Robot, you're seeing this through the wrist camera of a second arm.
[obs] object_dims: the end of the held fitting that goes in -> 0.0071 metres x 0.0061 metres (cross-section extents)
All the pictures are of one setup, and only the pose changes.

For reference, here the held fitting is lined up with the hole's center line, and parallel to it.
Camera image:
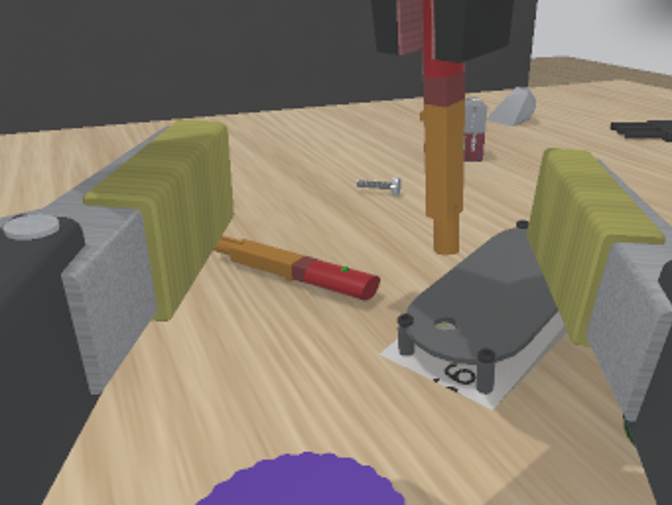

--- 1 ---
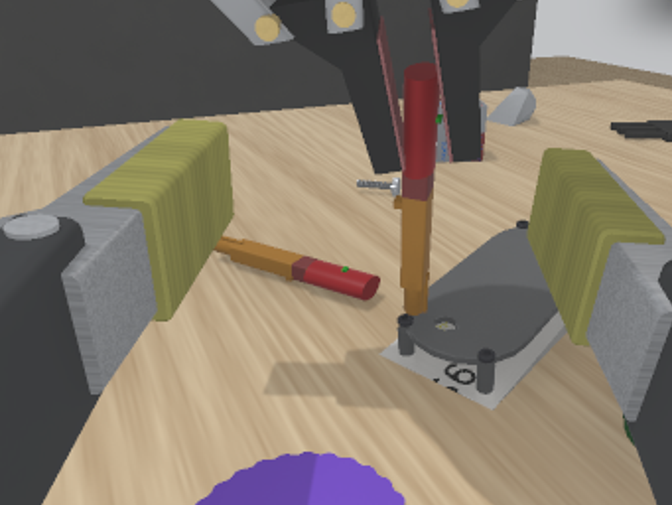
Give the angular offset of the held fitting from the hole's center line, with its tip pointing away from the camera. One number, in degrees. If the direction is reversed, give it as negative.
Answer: 6
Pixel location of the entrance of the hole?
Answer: [445, 322]

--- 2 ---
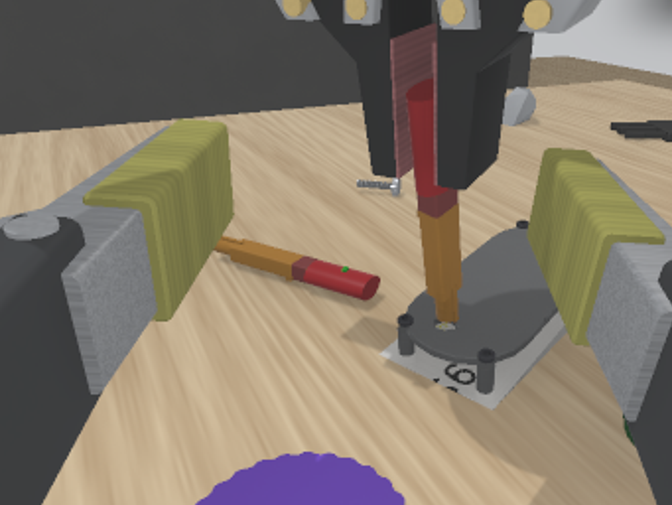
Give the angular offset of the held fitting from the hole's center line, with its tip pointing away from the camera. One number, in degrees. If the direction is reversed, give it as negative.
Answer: 11
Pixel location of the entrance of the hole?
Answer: [445, 322]

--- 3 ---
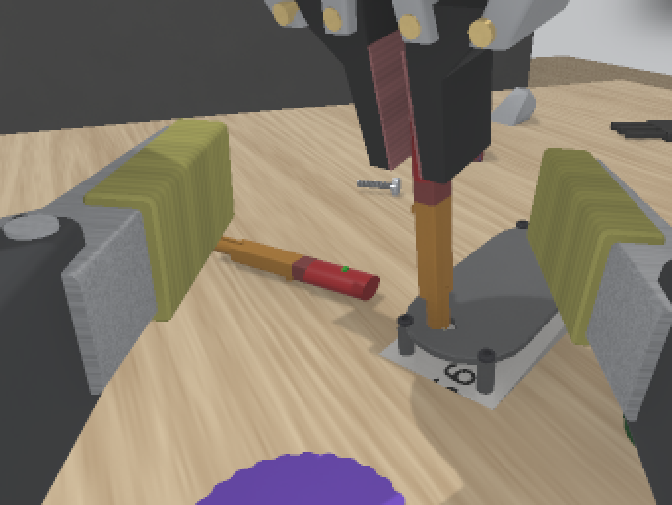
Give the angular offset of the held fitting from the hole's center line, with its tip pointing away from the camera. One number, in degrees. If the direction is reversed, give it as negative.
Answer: 0
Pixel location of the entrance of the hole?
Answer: [445, 322]

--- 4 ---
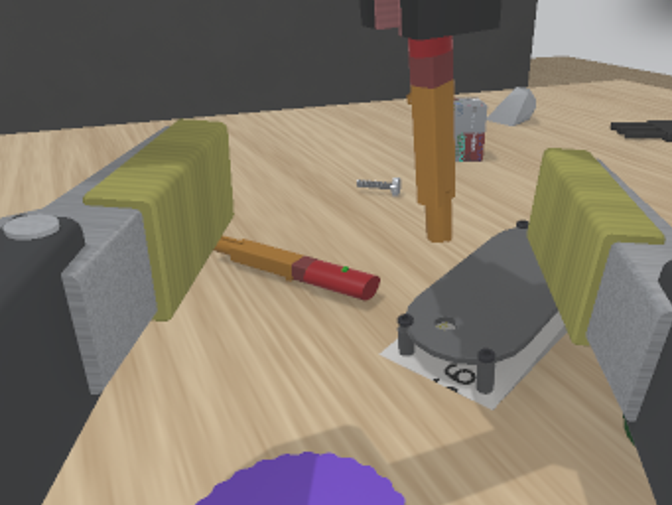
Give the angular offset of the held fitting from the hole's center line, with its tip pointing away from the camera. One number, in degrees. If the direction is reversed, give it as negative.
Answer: 2
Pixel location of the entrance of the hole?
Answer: [445, 322]

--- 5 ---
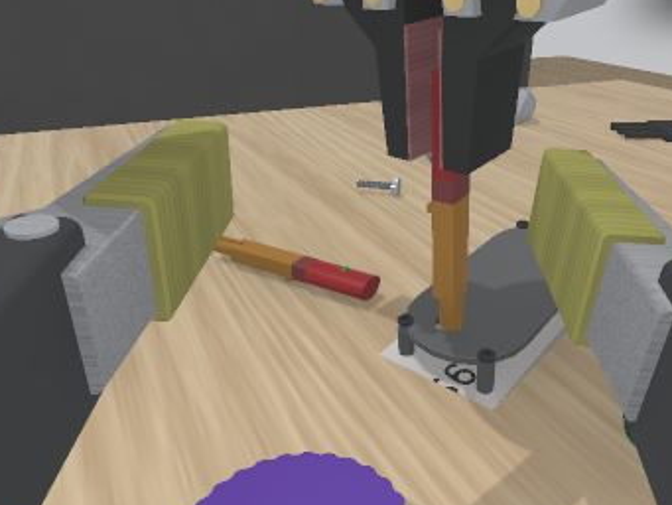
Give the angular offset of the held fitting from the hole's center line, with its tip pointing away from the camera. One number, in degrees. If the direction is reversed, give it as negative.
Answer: 0
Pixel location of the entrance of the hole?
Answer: [445, 322]

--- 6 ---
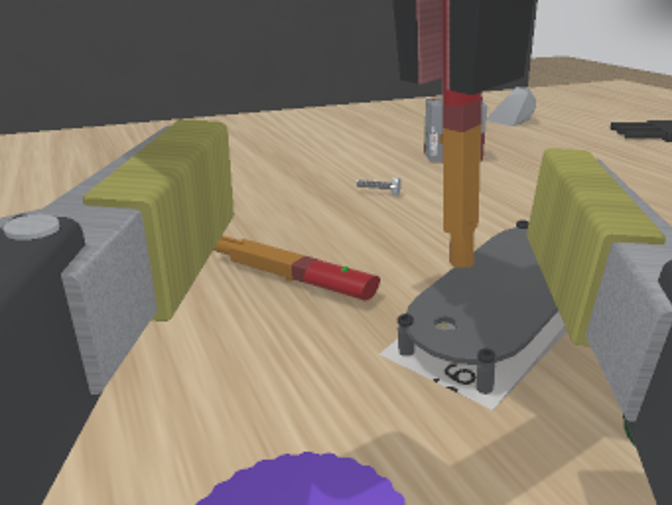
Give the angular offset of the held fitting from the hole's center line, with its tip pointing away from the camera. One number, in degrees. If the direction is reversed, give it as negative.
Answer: 0
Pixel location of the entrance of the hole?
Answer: [445, 322]

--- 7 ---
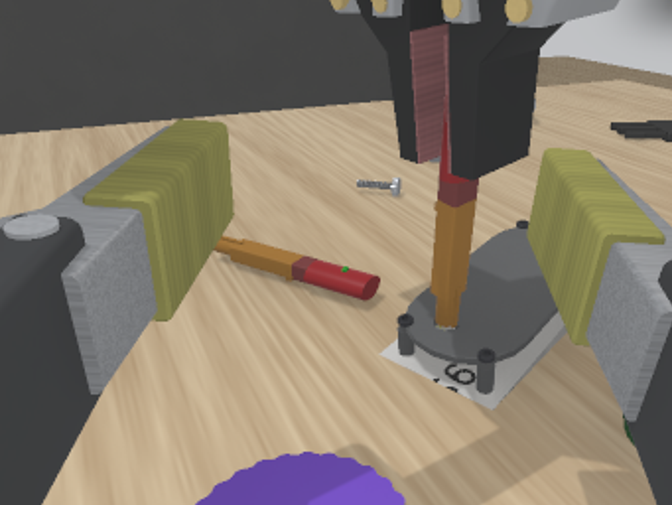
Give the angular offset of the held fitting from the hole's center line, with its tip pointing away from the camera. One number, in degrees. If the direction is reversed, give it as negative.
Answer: 3
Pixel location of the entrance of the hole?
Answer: [445, 322]
